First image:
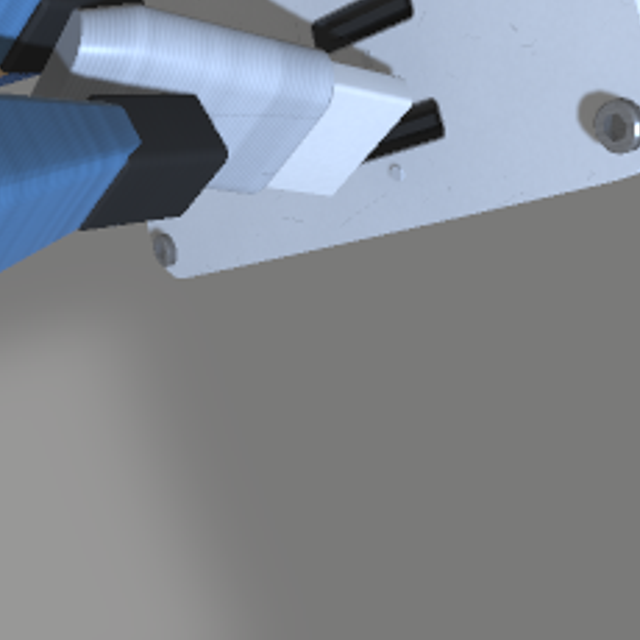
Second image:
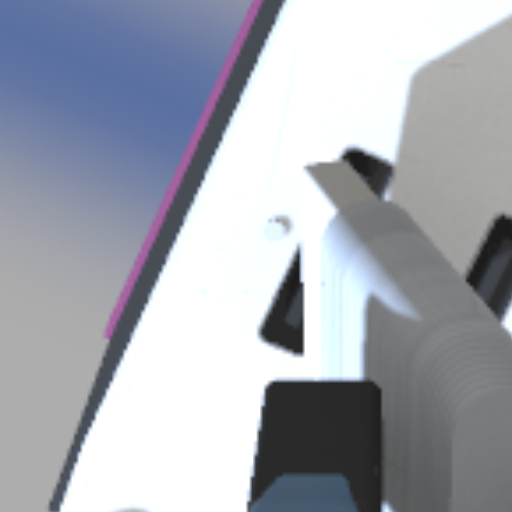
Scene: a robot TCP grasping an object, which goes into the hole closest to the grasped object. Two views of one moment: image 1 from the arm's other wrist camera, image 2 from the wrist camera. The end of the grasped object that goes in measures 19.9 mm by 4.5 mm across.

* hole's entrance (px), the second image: [325, 253]
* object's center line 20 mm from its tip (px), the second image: [396, 364]
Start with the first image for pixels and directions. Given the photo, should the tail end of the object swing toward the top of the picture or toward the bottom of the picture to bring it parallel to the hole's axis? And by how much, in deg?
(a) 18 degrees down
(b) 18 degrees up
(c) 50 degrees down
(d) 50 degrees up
a
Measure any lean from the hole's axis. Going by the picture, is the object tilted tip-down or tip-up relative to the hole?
tip-down
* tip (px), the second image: [325, 264]
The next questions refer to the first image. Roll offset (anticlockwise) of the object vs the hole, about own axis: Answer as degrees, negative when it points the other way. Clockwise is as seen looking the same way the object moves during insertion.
25
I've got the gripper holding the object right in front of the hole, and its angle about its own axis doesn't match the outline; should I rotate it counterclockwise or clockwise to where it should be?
Rotate it 25° clockwise.
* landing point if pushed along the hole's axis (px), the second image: [326, 251]
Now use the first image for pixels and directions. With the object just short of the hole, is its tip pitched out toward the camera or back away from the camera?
Out toward the camera
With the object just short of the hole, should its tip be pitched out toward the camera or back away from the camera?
Back away from the camera
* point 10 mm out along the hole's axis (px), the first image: [328, 147]
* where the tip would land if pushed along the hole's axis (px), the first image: [387, 134]
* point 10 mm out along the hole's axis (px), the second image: [324, 288]
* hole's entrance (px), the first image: [388, 134]
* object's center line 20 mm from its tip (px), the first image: [228, 113]
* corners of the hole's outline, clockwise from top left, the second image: [348, 145], [396, 166], [304, 357], [257, 337]
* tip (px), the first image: [366, 139]
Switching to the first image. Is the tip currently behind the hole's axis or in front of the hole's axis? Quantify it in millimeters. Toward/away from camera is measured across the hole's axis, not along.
behind, 0.1 mm
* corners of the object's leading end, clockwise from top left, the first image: [404, 75], [415, 103], [331, 199], [322, 171]
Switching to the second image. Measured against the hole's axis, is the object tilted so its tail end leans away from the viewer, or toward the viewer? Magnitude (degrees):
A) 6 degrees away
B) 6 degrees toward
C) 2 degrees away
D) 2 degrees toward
A
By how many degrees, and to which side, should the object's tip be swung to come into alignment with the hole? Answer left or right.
17 degrees, right
